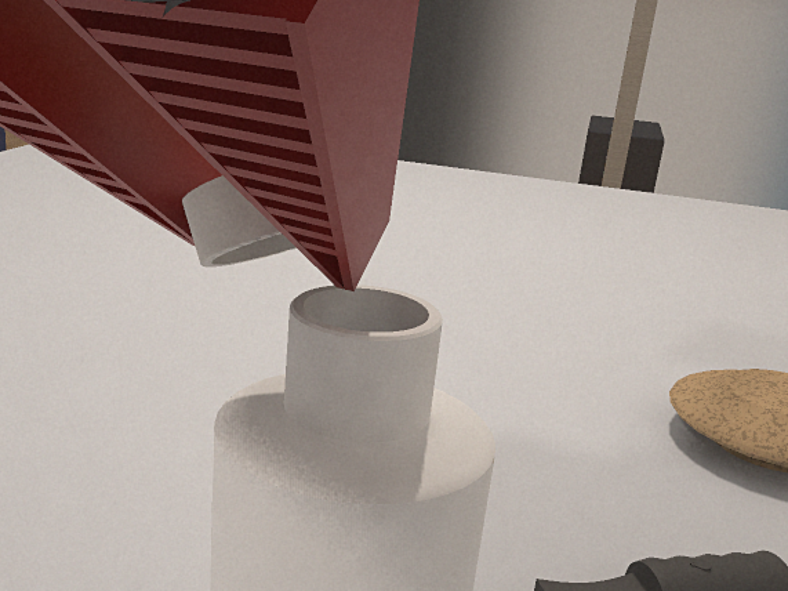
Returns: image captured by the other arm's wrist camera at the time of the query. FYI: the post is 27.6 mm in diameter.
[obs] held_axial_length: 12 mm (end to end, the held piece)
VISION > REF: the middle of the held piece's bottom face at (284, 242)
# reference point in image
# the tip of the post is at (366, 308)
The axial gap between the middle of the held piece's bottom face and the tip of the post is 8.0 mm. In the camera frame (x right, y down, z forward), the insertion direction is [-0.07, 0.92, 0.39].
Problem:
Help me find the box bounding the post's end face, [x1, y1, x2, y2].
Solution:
[292, 284, 439, 336]
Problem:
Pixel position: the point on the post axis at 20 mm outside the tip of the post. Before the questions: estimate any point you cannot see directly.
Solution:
(376, 199)
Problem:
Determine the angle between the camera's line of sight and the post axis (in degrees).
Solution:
70°
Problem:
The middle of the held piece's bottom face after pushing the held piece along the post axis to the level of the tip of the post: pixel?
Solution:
(281, 283)
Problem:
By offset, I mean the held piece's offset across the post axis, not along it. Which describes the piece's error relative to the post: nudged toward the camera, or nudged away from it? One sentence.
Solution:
It's nudged away from the camera.
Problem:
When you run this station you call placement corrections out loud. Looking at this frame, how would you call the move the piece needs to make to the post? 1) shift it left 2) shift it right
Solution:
2
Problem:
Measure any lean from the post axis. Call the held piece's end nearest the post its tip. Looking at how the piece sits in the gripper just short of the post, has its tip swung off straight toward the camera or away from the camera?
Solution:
Its tip has swung 22° toward the camera.
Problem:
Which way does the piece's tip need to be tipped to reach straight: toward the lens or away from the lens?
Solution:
Away from the lens, by 22°.
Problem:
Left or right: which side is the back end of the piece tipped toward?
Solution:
Left
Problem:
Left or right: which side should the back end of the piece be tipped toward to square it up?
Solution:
Right
